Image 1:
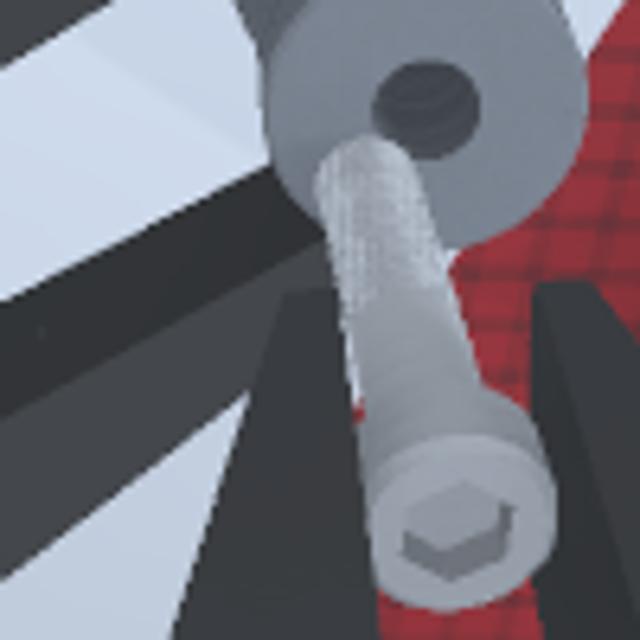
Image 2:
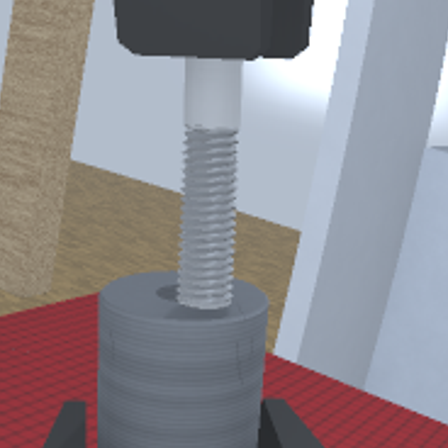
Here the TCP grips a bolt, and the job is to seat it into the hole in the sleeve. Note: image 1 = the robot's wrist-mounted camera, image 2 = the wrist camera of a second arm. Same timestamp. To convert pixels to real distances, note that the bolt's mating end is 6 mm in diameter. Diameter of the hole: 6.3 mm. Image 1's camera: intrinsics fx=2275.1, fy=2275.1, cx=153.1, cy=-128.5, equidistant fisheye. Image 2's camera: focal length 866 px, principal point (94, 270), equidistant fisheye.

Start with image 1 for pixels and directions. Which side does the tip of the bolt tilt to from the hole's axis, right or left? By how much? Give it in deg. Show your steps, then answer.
Tip at (366, 181)
30 mm back along its center line: (438, 457)
If it were straight, that would be at (410, 465)
The difference has a component of 28.5 px right
At about 21.92 px/mm, that's 28.5 / 21.92 = 1.3 mm
Its back end leans asin(1.3 / 30) = 2° that way, so its tip points left
So: 2° left
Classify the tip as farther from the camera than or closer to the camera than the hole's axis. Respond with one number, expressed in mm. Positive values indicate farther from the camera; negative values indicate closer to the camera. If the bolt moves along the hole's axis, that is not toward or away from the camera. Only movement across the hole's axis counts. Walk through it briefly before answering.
Image 1: tip at (366, 181), hole at (426, 111)
Image 2: tip at (203, 301), hole at (184, 293)
Let g be the gap along the axis, d the offset away from image 1's camera, and s the offset to the right in image 1
s ≈ -4.2 mm
In image 1 it looks 3.2 mm out along the axis: 0.42 g + 0.91 d + 0.03 s = 3.2
In image 2 it looks -0.8 mm out along the axis: 0.95 g - 0.08 d + 0.29 s = -0.8
Solving: g = 0.7 mm, d = 3.3 mm
So: 3.3
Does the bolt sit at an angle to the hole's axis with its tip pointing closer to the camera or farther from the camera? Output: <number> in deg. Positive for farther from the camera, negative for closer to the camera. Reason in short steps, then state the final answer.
If it were straight, the bolt would be seen about 26° from end-on
It's seen about 26° from end-on
Its back end leans 26 - 26 = 0°
So: 0
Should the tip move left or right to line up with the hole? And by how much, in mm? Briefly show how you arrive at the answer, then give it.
Tip at (366, 181), hole at (426, 111)
Gap along the axis ≈ 0.7 mm
Pushed straight in, it lands at (365, 176)
Its miss has a component of 72.3 px left
Scale that way ≈ 17.41 px/mm
Offset = 72.3 / 17.41 = 4.2 mm
So: 4.2 mm right
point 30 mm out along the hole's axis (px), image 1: (487, 380)
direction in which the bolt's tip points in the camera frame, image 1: [-0.03, -0.30, 0.95]
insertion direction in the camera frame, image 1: [0.02, -0.31, 0.95]
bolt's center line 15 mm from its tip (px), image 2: (210, 159)
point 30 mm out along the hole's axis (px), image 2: (191, 17)
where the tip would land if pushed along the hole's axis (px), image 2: (203, 307)
